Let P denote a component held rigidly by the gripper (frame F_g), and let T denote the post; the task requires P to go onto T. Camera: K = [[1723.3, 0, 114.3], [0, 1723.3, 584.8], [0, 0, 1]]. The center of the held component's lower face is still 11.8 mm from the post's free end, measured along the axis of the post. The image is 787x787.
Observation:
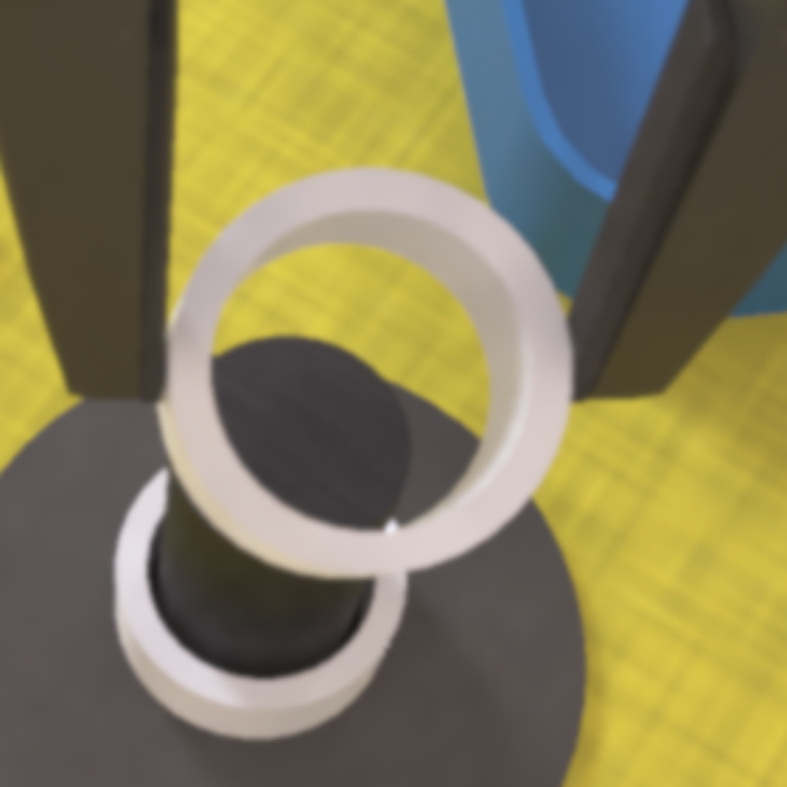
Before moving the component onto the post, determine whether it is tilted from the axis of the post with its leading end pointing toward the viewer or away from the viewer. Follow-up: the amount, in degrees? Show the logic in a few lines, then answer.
Leading end at (343, 391)
10 mm back along its center line: (364, 375)
If it were straight, that would be at (358, 338)
The difference has a component of 31.3 px toward the viewer
At about 10.53 px/mm, that's 31.3 / 10.53 = 3.0 mm
Its top leans asin(3.0 / 10) = 17° that way, so its leading end points away from the viewer
Answer: Away, 17°

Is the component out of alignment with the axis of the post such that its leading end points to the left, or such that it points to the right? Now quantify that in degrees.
Left, 7°

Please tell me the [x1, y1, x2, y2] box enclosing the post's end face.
[169, 334, 410, 555]

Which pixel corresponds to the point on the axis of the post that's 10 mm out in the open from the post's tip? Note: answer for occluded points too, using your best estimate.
(300, 397)

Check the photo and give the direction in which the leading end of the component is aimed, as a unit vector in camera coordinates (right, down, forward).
[-0.05, 0.02, 1.00]

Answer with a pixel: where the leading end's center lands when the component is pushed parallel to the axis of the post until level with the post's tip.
(328, 445)

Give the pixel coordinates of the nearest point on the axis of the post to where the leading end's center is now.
(302, 388)
